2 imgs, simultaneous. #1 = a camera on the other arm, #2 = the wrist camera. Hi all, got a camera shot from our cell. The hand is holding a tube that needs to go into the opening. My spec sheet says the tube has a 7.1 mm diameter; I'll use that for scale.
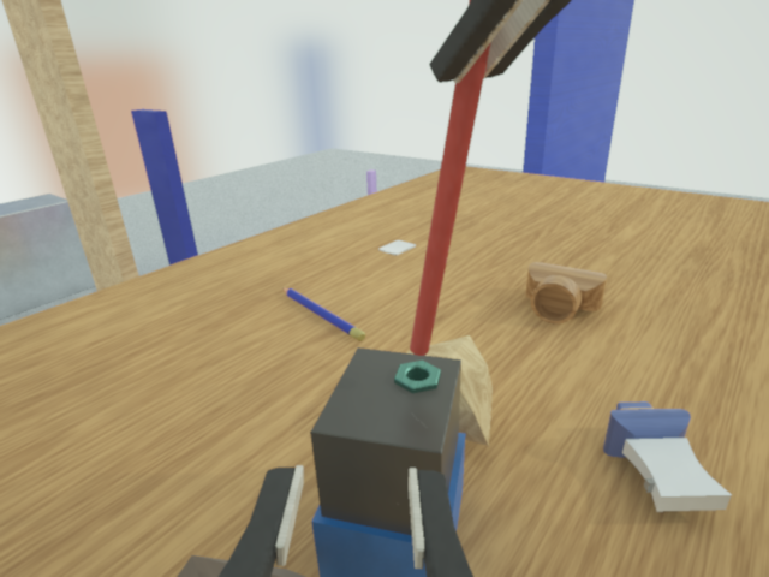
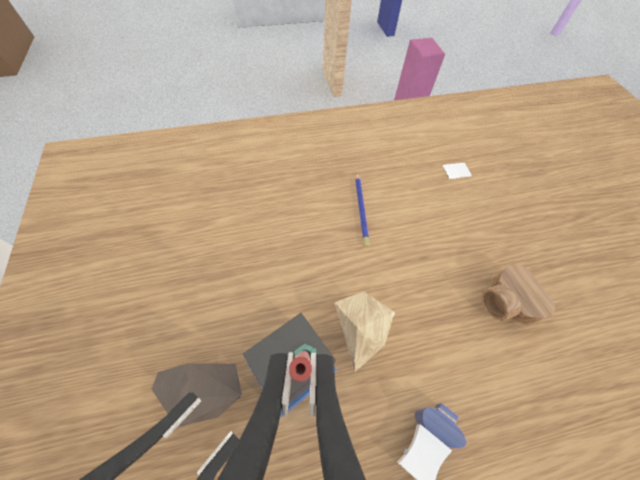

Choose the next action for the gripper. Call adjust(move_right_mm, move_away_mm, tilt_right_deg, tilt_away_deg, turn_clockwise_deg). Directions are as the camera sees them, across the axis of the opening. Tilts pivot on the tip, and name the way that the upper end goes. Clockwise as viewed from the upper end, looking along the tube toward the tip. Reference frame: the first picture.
adjust(-0.6, 2.4, -8, 8, 0)
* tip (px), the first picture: (419, 349)
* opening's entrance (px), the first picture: (417, 373)
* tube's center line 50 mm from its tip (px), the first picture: (442, 226)
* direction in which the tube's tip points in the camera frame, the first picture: [-0.10, 0.82, 0.57]
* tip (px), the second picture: (303, 356)
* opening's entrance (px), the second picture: (305, 356)
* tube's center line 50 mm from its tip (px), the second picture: (302, 359)
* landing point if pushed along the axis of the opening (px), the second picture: (303, 359)
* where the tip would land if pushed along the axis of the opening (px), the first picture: (419, 377)

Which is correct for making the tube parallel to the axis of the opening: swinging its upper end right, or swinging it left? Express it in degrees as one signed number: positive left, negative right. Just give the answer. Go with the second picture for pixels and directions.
1

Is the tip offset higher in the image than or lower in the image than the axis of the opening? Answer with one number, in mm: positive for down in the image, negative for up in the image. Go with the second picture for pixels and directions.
2.2

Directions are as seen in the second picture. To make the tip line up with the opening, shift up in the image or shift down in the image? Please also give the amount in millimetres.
up, 2.2 mm
